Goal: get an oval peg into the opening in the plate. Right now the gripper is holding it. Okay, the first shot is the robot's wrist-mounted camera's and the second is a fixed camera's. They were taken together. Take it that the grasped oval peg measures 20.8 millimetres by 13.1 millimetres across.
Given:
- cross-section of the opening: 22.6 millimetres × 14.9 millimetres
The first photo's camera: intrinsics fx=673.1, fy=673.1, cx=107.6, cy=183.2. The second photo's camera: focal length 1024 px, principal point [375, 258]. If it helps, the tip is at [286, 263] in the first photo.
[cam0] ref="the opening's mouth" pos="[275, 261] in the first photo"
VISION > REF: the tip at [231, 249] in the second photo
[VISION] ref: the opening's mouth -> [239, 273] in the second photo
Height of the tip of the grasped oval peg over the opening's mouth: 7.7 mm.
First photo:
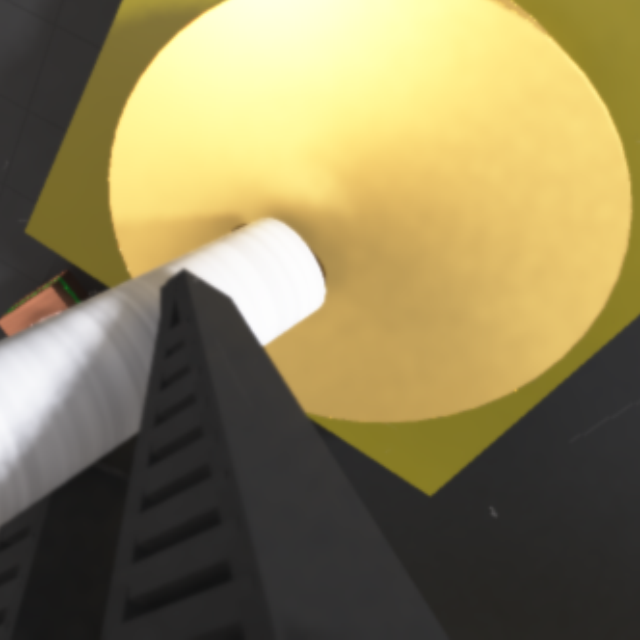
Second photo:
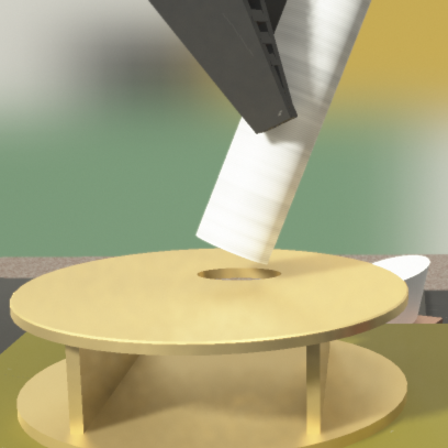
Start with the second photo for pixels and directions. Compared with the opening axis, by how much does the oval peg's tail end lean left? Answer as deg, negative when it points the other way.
-22.4
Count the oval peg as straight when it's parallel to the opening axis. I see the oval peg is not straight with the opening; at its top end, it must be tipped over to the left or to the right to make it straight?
It must be tipped to the left.
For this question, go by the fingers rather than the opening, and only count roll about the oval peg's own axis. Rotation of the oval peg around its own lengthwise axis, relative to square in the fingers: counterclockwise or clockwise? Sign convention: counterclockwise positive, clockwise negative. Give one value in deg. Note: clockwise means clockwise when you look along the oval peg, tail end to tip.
-2.2
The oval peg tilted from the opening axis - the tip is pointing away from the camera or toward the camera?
Toward
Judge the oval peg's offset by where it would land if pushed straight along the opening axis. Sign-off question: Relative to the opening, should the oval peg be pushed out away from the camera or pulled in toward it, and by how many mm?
Out away from the camera, 4.9 mm
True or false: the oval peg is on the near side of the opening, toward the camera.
True
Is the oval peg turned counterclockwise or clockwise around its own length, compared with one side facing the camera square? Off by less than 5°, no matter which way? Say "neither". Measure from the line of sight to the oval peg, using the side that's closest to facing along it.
Clockwise
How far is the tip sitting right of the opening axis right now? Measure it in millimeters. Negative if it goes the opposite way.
-1.9
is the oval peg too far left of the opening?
yes
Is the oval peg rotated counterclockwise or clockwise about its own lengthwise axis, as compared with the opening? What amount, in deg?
Clockwise, 17.1°
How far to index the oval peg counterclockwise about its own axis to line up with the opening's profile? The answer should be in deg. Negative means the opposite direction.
17.1
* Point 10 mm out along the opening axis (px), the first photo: [266, 283]
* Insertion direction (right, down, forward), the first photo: [0.40, -0.36, 0.84]
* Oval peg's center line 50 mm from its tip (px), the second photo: [302, 69]
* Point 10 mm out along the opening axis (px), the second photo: [238, 237]
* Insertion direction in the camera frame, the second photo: [-0.01, 0.98, 0.21]
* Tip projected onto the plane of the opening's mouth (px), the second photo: [232, 278]
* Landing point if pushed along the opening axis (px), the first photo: [292, 246]
